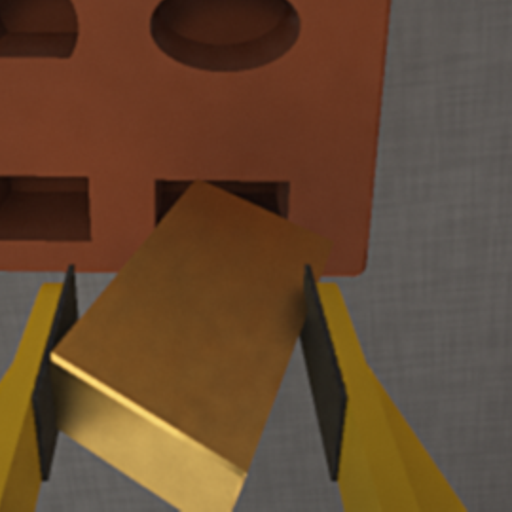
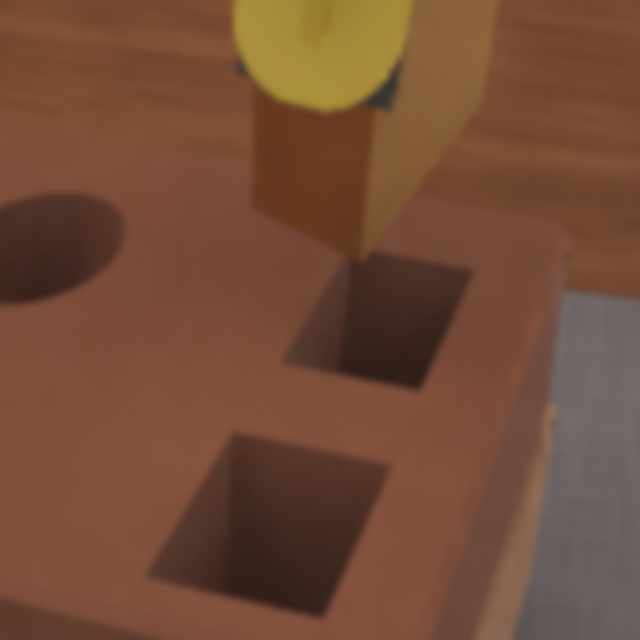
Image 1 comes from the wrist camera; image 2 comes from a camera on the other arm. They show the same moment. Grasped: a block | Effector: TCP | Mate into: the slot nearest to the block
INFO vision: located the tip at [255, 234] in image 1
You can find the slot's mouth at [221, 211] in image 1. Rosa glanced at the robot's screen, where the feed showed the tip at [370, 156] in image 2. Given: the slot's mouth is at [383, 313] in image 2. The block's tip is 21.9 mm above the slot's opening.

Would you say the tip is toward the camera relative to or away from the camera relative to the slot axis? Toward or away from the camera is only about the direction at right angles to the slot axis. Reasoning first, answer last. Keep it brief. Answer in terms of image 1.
Image 1: tip at [255, 234], slot at [221, 211]
Image 2: tip at [370, 156], slot at [383, 313]
Let g be the gap along the axis, d the offset away from image 1's camera, and s the offset to the right in image 1
s ≈ 8.9 mm
In image 1 it looks 6.2 mm out along the axis: 0.5 g + 0.86 d - 0.04 s = 6.2
In image 2 it looks 23.7 mm out along the axis: 0.88 g - 0.04 d + 0.47 s = 23.7
Solving: g = 21.9 mm, d = -5.1 mm
Answer: Toward
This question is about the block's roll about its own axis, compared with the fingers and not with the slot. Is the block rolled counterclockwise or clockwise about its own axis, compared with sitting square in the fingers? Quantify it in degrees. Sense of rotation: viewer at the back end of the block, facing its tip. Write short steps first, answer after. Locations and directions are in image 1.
Across its tip, its midline runs from [193, 204] to [321, 266]
Square in the fingers, that would run from [191, 216] to [324, 253]
So it's rolled about 12° clockwise
Answer: Clockwise, 12°
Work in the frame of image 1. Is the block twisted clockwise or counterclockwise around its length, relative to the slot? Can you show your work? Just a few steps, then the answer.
Across its tip, its midline runs from [193, 204] to [321, 266]
Matched to the slot, that would run from [191, 217] to [324, 252]
So it's rolled about 14° clockwise
Answer: Clockwise
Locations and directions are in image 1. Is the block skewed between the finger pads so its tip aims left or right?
Right
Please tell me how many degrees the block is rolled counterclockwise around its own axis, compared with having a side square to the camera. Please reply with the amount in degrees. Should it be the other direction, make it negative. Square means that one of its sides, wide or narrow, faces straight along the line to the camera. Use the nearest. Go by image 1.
9
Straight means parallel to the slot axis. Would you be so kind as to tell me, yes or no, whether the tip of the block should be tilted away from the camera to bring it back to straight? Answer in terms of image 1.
Yes
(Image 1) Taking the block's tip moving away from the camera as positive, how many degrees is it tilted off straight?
-3°
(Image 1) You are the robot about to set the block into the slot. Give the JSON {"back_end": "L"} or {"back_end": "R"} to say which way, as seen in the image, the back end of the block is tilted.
{"back_end": "L"}
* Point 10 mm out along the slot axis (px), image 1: [222, 229]
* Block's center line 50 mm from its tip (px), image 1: [170, 380]
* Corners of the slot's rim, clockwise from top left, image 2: [350, 246], [475, 269], [420, 391], [279, 363]
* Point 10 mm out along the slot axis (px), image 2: [388, 255]
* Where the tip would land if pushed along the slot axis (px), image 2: [358, 283]
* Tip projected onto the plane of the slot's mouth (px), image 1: [249, 194]
